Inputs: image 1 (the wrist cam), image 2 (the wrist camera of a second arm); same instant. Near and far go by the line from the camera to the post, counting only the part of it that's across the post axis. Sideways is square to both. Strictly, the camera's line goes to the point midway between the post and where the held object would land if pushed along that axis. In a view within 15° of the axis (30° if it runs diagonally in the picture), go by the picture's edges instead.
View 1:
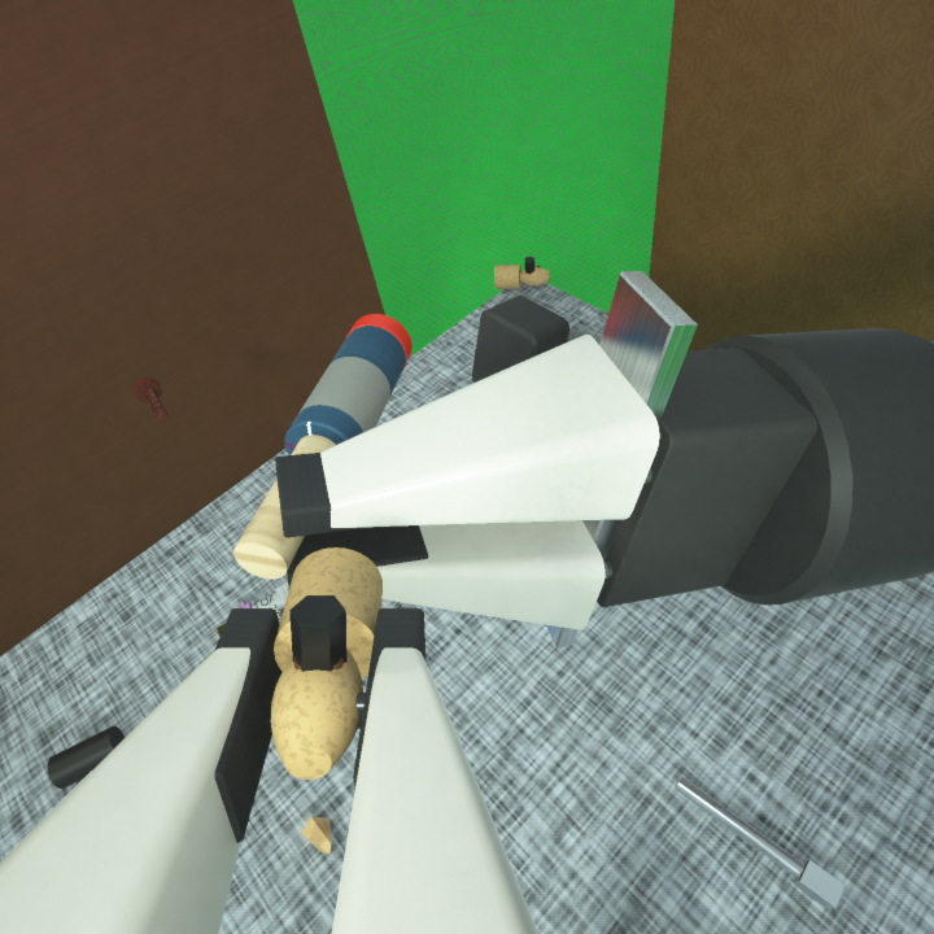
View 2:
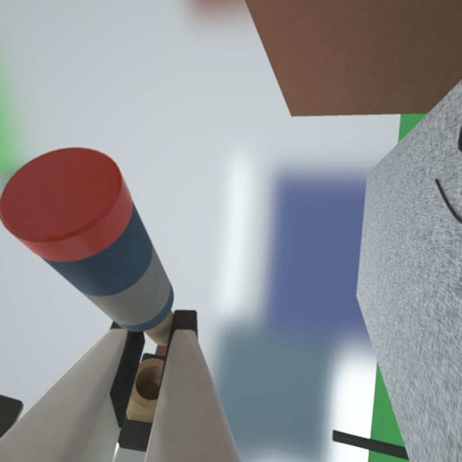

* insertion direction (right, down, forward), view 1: [0.20, -0.66, 0.72]
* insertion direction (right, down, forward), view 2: [-0.02, -0.52, -0.85]
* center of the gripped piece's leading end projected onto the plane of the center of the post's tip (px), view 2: (150, 381)
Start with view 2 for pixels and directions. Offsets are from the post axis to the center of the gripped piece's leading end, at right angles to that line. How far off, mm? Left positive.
3.4 mm
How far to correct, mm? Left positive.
-3.4 mm
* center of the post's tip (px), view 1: (260, 561)
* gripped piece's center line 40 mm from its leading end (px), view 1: (311, 745)
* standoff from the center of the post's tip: 3.5 mm
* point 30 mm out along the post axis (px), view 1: (189, 688)
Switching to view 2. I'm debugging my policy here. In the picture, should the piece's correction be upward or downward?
Upward
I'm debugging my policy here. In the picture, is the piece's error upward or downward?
Downward
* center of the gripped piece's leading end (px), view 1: (337, 584)
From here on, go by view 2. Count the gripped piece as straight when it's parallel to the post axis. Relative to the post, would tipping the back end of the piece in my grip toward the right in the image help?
Yes
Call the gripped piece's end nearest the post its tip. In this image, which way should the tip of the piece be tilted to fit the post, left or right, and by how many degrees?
Left, 18 degrees
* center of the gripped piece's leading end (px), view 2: (152, 382)
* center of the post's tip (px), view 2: (164, 330)
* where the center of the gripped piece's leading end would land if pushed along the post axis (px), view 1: (343, 571)
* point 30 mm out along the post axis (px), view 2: (176, 346)
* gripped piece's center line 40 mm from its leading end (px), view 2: (141, 414)
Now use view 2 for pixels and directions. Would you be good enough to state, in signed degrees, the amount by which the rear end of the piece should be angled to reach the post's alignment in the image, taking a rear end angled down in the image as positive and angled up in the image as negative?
-13°
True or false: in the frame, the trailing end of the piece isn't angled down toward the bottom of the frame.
False
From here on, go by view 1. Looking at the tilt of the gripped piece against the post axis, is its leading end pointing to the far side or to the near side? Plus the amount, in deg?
far side, 21°
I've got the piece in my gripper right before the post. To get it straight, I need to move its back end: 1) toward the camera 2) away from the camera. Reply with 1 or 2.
2
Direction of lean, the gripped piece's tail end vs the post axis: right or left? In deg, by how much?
right, 7°
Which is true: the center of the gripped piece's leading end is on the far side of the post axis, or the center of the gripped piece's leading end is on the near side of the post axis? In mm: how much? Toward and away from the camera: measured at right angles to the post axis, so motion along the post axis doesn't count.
near side, 9.2 mm
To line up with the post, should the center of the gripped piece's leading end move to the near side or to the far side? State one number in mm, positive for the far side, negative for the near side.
+9.2
